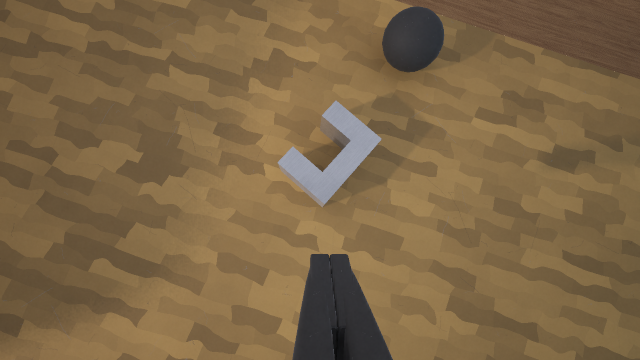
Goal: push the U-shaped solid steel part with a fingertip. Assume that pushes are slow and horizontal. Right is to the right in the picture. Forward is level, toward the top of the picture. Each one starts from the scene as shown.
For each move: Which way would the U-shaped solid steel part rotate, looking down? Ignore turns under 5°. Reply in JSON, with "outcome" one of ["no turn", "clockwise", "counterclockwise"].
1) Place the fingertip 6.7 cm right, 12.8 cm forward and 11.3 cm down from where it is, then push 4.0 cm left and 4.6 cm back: {"outcome": "clockwise"}
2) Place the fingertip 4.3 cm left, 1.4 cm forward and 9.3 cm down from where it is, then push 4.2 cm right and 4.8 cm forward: {"outcome": "no turn"}
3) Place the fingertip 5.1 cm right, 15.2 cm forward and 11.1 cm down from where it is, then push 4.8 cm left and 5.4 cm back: {"outcome": "counterclockwise"}
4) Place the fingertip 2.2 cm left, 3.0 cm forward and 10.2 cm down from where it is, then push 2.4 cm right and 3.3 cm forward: {"outcome": "no turn"}
